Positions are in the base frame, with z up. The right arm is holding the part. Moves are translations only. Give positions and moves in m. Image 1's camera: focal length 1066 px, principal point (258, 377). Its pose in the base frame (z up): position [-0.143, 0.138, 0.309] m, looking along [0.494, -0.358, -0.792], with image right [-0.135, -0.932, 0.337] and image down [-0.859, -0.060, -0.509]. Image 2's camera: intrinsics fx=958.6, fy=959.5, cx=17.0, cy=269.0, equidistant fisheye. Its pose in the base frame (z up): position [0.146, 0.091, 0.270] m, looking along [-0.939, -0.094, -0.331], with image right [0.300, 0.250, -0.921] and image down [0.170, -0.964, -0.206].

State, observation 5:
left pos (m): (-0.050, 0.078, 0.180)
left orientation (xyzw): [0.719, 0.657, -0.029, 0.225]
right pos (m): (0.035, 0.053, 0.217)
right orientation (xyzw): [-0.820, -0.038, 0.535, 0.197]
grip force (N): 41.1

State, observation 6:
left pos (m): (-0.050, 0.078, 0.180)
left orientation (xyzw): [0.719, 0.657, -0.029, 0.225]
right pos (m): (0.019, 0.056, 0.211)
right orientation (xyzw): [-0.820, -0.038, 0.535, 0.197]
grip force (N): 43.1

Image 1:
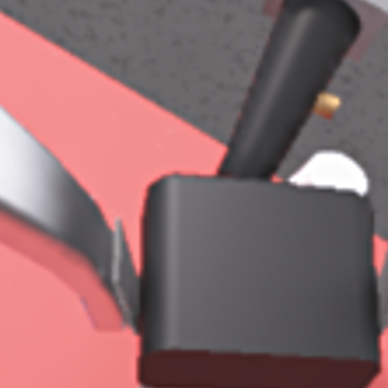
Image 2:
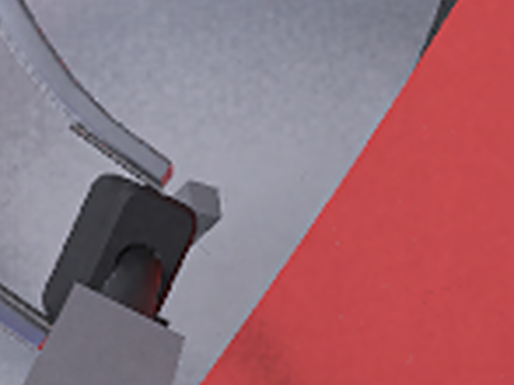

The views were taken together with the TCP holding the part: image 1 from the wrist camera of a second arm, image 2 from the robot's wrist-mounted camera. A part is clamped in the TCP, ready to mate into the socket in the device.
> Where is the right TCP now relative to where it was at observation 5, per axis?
(-0.016, 0.003, -0.006)
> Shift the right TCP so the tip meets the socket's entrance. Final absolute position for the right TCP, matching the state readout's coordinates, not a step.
(0.016, 0.056, 0.210)
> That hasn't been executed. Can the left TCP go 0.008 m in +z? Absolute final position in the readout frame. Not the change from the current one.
(-0.050, 0.078, 0.188)
